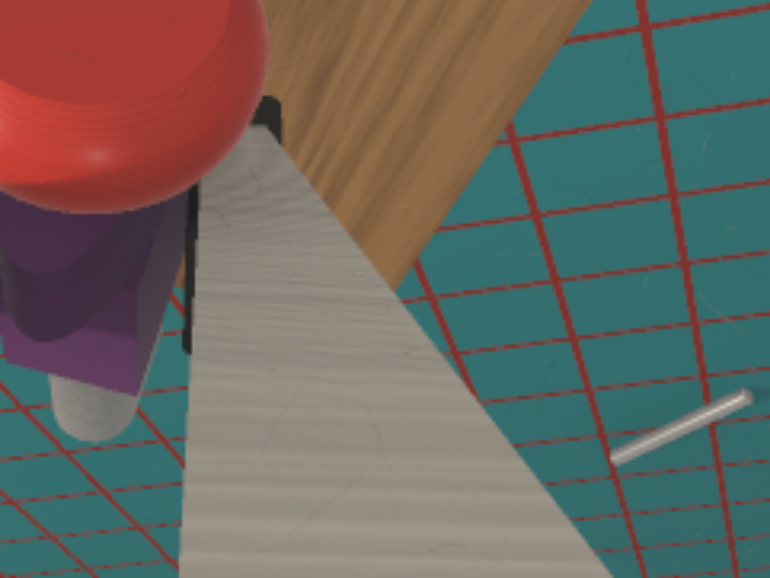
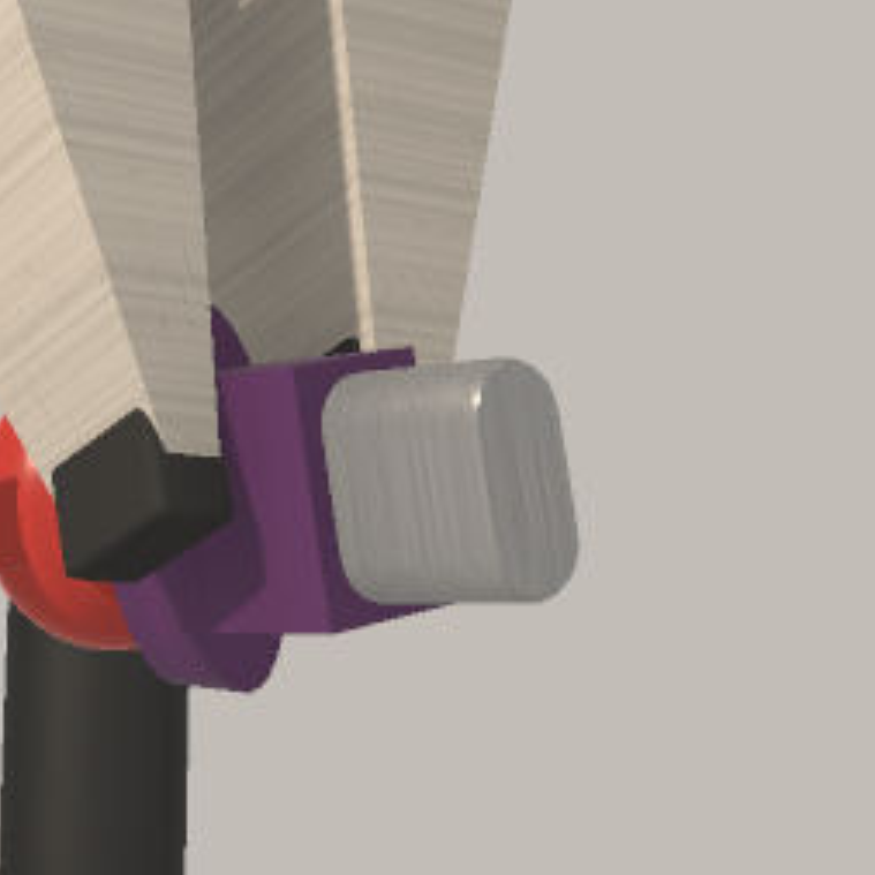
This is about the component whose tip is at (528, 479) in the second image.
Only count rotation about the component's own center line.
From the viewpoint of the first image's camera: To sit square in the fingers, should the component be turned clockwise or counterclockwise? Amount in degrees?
counterclockwise, 13°

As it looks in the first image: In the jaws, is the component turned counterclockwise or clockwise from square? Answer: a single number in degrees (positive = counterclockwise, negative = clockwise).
-13

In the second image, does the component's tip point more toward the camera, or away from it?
toward

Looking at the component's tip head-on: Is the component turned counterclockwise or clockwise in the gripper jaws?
counterclockwise

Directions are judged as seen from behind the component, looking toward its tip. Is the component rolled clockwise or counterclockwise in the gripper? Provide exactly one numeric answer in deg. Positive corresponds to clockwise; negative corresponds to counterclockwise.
13

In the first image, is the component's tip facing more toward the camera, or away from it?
away
